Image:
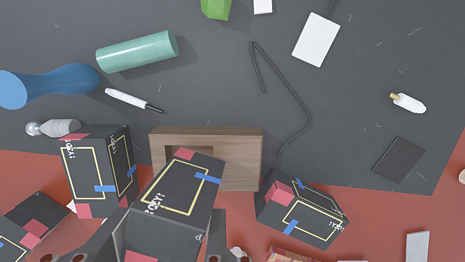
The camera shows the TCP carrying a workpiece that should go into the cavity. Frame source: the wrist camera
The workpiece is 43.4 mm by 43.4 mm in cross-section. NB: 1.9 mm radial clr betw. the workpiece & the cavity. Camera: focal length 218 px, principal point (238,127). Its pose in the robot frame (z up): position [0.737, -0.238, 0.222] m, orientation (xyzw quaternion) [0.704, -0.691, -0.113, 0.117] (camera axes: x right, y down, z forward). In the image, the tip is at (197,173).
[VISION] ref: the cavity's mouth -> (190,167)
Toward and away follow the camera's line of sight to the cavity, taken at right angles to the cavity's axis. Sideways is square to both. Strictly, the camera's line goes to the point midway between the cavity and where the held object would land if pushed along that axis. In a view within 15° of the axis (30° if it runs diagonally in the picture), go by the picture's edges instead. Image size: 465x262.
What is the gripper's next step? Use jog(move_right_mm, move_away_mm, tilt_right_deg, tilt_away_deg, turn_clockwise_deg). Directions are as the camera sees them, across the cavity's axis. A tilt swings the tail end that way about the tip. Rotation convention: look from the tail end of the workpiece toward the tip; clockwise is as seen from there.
jog(-9.2, 3.9, 4, 0, -16)
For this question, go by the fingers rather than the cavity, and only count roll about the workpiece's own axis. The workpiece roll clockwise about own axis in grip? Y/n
yes
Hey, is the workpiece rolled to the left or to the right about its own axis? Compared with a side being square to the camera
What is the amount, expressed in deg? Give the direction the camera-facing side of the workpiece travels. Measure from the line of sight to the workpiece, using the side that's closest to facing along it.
left, 9°
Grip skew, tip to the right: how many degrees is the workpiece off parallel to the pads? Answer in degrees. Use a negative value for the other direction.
4
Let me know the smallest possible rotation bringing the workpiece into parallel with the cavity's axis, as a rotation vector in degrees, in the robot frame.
[4, -1, 0]
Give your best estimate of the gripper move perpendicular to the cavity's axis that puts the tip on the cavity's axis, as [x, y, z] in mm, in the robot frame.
[-0.4, 10.0, 0.0]
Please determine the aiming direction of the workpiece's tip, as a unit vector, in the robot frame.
[-0.02, -0.08, -1.00]
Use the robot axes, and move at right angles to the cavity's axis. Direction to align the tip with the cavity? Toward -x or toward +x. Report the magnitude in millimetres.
-x, 0.4 mm
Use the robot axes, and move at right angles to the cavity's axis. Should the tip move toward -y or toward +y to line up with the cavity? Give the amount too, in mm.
+y, 10.0 mm
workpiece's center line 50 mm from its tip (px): (180,208)
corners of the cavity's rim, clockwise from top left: (164,145), (213,145), (214,187), (168,187)
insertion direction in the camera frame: [0.00, -0.32, 0.95]
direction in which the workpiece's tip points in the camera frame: [0.07, -0.30, 0.95]
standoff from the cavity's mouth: 13.1 mm
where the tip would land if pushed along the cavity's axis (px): (200,166)
